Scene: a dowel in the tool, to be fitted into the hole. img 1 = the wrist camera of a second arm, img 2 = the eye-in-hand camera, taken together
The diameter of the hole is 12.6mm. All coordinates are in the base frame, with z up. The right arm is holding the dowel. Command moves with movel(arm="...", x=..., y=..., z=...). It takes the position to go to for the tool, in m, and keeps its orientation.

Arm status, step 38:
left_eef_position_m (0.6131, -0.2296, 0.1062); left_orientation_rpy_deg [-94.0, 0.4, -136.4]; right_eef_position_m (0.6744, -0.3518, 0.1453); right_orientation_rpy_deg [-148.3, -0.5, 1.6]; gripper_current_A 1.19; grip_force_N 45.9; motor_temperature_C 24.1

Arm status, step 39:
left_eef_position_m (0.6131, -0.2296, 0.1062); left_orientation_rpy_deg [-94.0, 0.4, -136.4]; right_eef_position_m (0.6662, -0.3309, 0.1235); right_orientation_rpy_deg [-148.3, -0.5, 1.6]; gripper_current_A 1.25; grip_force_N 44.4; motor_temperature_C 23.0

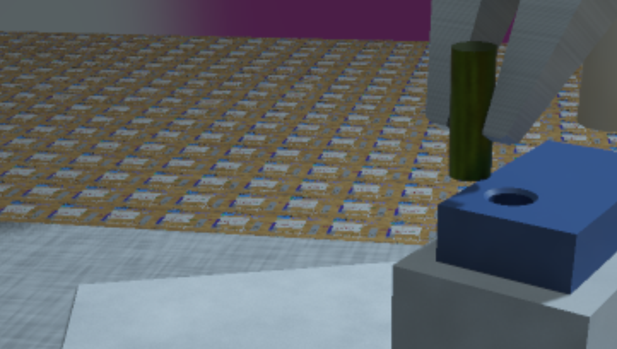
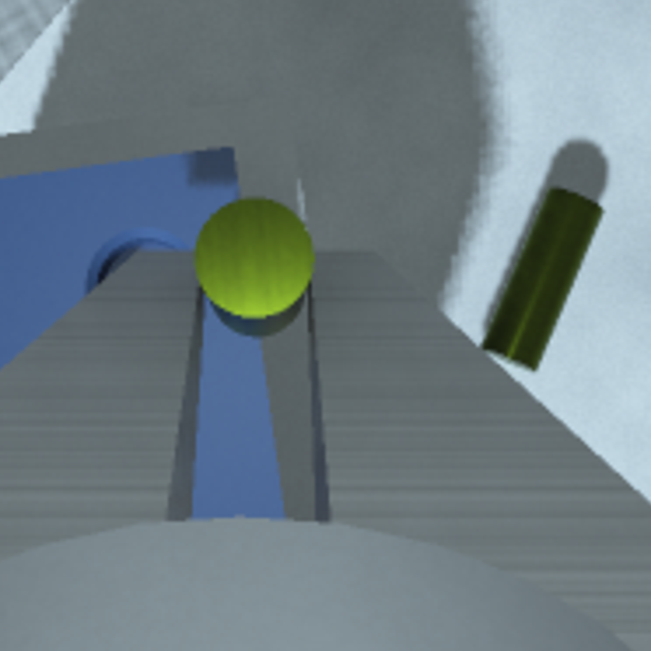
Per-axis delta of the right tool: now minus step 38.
(-0.0082, 0.0209, -0.0218)
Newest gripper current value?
1.25 A
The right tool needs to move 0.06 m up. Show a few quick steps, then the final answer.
Now at (0.6662, -0.3309, 0.1235)
Move by (0.0000, 0.0000, 0.0600)
x: 0.6662 + 0.0000 = 0.6662
y: -0.3309 + 0.0000 = -0.3309
z: 0.1235 + 0.0600 = 0.1835
Answer: movel(arm="right", x=0.6662, y=-0.3309, z=0.1835)
